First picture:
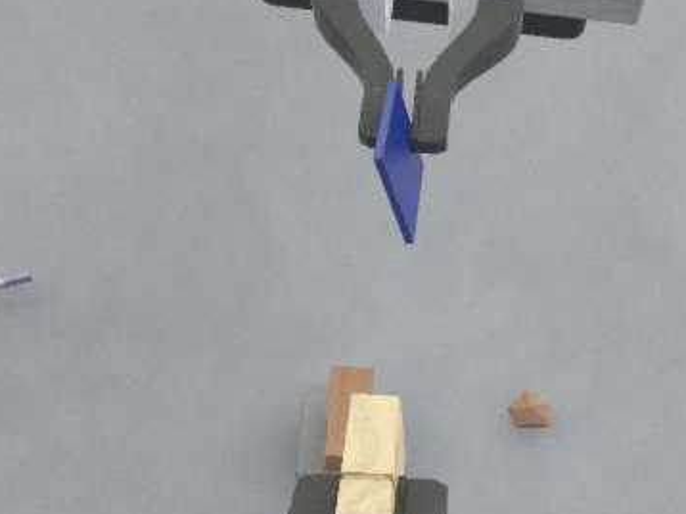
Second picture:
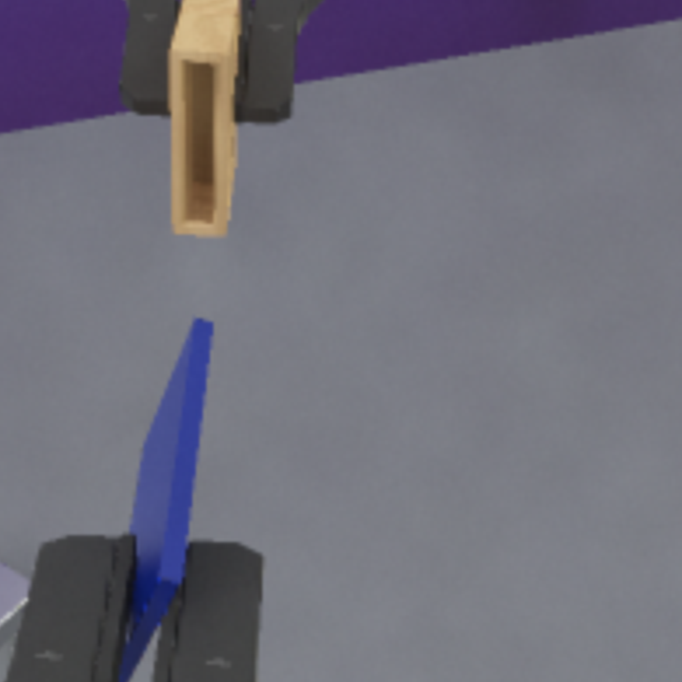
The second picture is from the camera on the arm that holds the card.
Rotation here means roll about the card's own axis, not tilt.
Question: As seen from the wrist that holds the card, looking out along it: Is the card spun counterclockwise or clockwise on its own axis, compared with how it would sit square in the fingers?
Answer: clockwise
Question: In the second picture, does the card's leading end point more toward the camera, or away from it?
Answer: away
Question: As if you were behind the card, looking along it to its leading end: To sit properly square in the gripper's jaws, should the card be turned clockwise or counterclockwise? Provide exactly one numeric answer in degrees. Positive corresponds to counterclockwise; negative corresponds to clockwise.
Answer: +16
